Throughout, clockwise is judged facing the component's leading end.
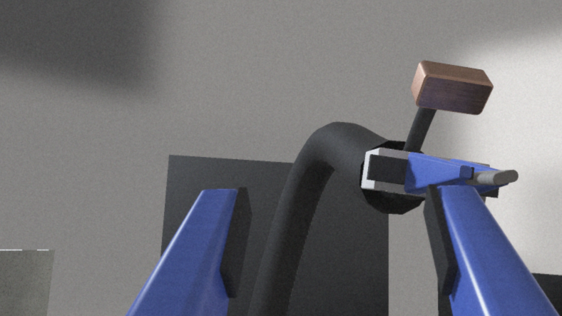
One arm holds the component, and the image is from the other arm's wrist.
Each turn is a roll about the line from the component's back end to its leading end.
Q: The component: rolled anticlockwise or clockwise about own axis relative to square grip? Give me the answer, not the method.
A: Anticlockwise
